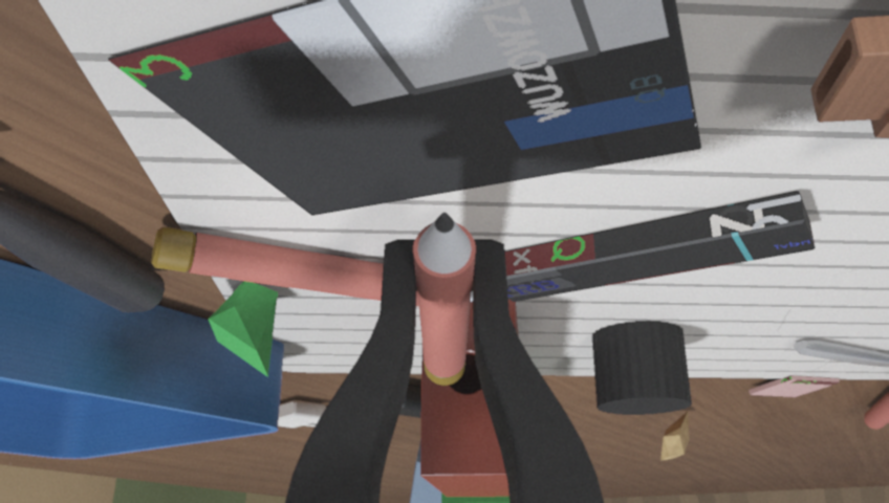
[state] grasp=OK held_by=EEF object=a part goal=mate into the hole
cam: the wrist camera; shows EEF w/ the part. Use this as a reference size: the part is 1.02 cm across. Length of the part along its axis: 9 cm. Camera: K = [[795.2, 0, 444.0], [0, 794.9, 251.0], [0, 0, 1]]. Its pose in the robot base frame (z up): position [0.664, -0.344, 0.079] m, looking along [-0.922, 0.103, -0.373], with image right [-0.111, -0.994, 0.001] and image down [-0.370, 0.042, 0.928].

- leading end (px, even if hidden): [444, 366]
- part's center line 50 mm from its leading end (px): [444, 302]
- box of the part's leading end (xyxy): [428, 350, 460, 381]
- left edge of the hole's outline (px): [445, 373]
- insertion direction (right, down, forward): [0.11, 0.37, 0.92]
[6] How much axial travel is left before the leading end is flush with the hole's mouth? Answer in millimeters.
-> Unclear from nearly end-on: probably 14 to 38 mm. A look from the side would settle it.
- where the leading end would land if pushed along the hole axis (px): [456, 391]
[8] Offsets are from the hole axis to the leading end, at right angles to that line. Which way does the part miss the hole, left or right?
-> left
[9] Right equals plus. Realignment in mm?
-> 3.2 mm
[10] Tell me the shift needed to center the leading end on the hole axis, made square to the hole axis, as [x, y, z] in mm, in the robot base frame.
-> [0.0, -3.2, -5.6]
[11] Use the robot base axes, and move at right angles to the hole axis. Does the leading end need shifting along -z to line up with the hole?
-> yes
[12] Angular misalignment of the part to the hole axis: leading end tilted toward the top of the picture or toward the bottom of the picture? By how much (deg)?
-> down, 1 deg
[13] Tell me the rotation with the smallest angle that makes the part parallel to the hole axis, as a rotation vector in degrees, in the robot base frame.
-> [0, -1, 6]
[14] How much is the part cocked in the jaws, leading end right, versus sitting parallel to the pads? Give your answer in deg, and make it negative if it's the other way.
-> 0
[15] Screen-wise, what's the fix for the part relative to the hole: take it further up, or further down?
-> Take it further up on the screen.
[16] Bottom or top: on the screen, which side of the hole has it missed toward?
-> bottom
